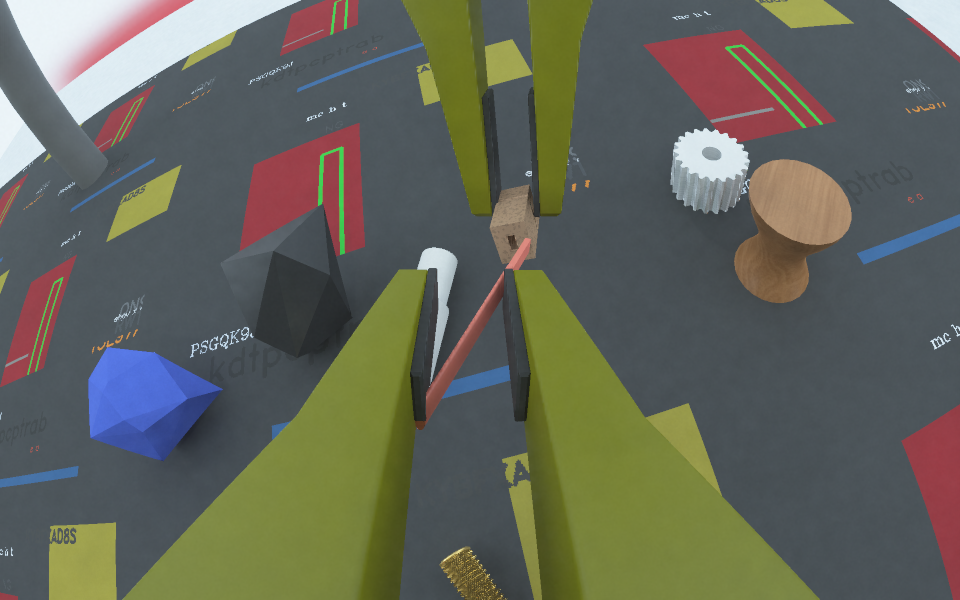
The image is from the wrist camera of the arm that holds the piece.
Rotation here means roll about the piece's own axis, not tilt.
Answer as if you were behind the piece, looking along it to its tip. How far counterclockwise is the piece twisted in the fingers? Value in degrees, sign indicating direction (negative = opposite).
-4

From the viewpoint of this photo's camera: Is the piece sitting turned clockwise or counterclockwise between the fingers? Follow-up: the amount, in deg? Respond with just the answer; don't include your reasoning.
Clockwise, 4°

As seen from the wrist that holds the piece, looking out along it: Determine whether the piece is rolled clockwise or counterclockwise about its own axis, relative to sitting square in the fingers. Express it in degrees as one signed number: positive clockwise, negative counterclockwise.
4
